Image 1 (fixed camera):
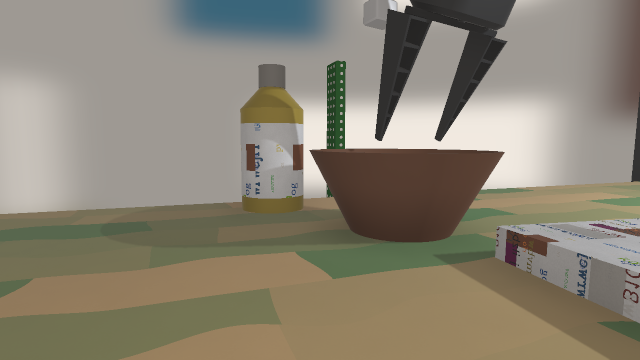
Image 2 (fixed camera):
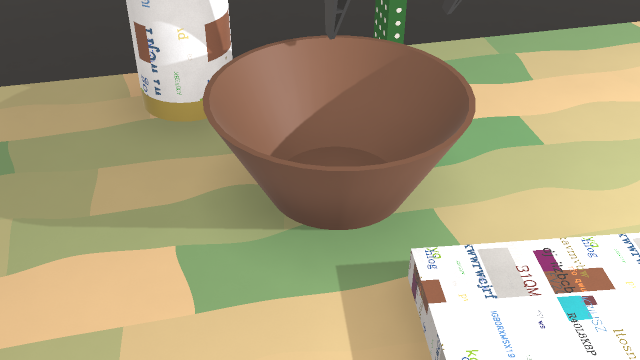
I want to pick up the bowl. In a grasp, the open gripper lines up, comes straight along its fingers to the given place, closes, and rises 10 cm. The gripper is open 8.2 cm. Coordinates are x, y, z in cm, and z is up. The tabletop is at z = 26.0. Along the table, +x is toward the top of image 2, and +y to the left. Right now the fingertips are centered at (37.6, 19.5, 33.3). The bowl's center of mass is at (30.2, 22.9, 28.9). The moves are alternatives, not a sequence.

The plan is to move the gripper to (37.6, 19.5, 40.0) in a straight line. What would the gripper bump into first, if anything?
Nothing

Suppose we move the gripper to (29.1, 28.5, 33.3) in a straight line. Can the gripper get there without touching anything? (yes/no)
yes
